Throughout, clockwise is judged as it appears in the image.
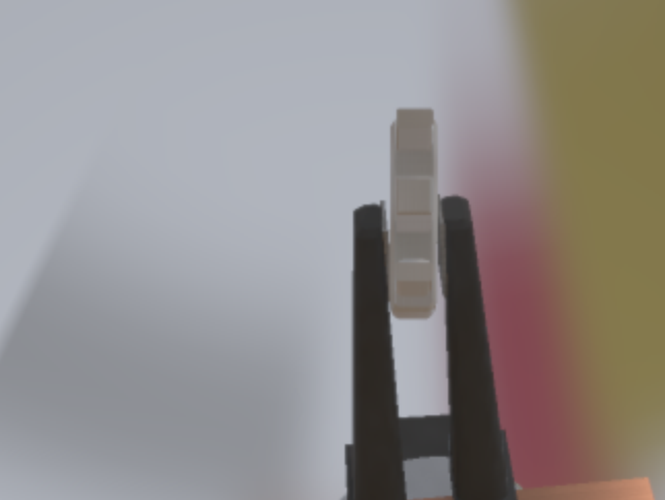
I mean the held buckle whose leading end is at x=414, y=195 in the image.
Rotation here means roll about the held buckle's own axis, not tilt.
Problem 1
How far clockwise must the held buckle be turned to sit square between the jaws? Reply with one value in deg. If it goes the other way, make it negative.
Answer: -6

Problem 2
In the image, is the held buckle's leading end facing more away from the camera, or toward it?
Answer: Toward
